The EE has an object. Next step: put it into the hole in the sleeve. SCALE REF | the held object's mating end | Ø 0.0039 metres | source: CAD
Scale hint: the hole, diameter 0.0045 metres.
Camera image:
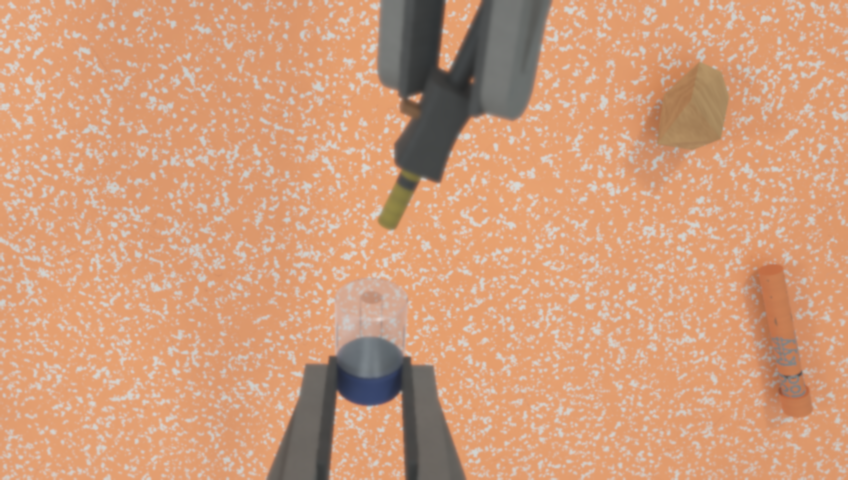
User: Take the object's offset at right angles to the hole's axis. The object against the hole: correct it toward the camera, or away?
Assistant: away
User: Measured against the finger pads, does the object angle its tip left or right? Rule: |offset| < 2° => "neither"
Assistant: Left
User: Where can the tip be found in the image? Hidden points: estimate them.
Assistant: [386, 224]
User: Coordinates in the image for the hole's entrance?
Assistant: [371, 297]
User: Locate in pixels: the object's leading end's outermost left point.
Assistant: [377, 220]
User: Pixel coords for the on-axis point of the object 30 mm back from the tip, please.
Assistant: [457, 81]
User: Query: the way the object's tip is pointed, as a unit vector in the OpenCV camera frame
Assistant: [-0.42, 0.79, 0.45]
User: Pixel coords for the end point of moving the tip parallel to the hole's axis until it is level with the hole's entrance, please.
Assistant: [384, 301]
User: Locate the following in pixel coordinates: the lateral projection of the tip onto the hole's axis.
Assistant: [373, 220]
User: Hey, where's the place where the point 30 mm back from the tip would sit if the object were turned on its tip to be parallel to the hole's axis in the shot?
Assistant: [392, 65]
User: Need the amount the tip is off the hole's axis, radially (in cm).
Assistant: 0.29 cm
